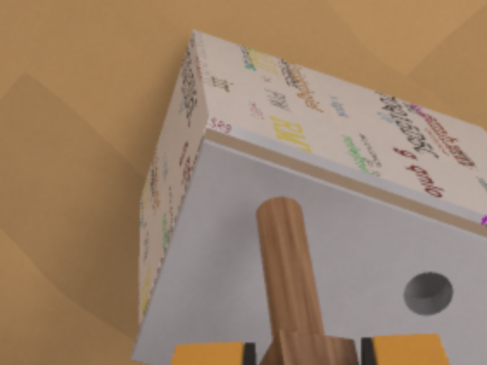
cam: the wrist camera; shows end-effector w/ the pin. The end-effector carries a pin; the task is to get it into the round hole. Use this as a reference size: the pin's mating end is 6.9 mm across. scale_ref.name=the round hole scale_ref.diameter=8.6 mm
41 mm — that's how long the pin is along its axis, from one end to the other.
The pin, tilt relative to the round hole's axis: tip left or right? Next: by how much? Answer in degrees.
Left, 3 degrees
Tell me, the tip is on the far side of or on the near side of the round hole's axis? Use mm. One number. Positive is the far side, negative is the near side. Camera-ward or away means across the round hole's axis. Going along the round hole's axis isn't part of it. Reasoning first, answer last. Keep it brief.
Tip at (279, 213), round hole at (428, 294)
Gap along the axis ≈ 10.9 mm
Pushed straight in, it lands at (279, 185)
Its miss has a component of 130.8 px to the near side
Scale that way ≈ 5.45 px/mm
Offset = 130.8 / 5.45 = 24.0 mm
=> -24.0
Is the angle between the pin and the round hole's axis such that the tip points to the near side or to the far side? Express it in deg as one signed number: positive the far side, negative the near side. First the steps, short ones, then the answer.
If it were straight, the pin would be seen about 24° from end-on
It's seen about 45° from end-on
Its rear end leans 45 - 24 = 21° to the far side, so its tip points to the near side
=> -21
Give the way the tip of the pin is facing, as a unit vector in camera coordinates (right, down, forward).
[-0.17, -0.74, 0.65]
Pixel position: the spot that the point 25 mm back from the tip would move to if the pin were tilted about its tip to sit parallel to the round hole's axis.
(276, 298)
